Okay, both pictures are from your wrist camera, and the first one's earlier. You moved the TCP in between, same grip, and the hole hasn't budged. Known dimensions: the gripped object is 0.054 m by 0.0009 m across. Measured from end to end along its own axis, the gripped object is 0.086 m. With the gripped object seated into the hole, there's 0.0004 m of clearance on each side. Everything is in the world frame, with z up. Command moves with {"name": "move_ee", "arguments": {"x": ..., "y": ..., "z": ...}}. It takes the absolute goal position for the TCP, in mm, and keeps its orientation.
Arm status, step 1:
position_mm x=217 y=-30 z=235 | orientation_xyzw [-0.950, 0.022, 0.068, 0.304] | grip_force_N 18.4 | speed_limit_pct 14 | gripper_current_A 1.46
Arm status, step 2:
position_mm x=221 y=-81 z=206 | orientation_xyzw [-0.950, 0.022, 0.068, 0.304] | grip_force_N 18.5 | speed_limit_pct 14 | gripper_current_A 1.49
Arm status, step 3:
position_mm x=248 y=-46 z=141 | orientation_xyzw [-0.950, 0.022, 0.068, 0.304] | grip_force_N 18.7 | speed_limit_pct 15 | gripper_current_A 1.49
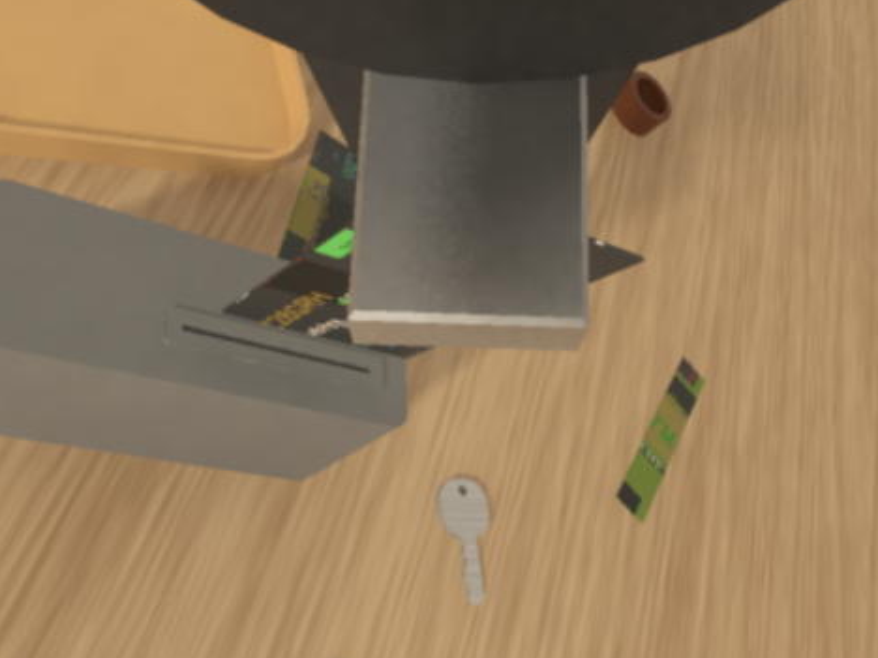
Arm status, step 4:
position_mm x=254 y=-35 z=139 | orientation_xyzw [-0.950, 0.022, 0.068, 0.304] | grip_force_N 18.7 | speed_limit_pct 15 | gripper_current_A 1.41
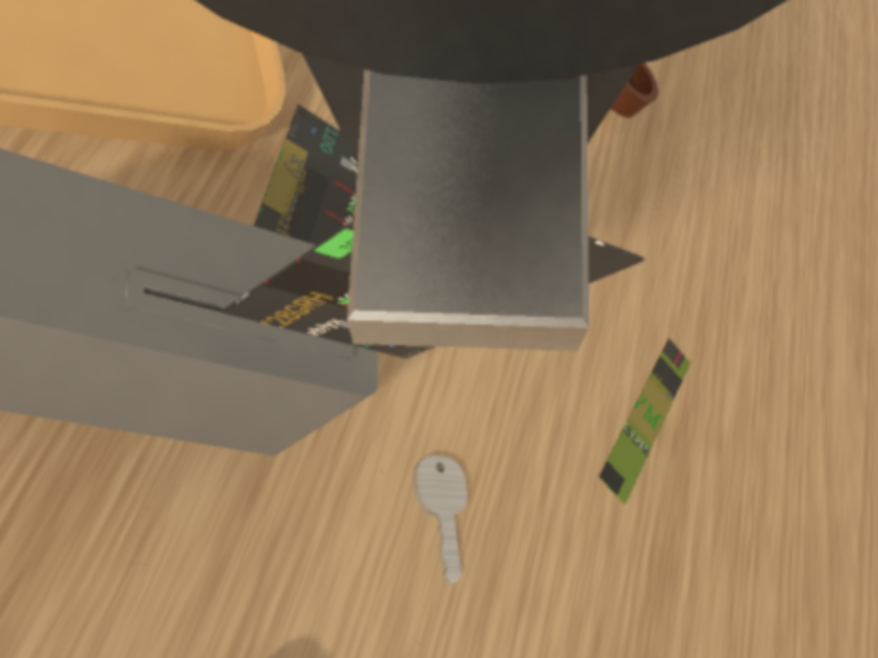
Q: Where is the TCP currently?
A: x=254 y=-35 z=139
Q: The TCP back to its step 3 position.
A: {"name": "move_ee", "arguments": {"x": 248, "y": -46, "z": 141}}
